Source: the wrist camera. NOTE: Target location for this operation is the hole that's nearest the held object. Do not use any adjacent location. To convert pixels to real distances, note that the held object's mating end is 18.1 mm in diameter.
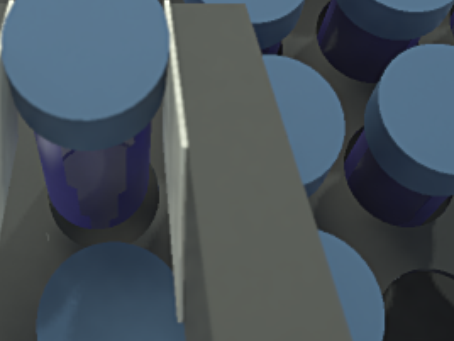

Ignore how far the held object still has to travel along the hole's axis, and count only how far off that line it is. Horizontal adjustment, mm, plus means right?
1.0 mm
